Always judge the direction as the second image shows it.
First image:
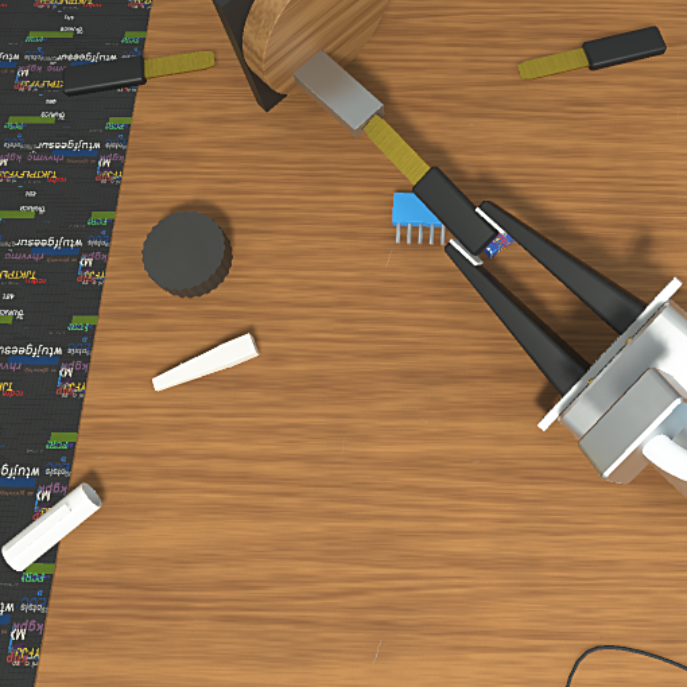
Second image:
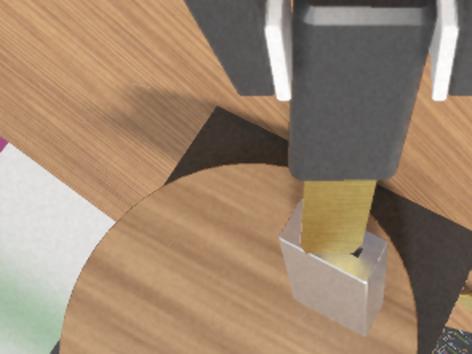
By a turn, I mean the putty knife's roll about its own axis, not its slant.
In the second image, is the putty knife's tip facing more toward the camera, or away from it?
away
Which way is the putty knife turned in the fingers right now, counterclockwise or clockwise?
counterclockwise
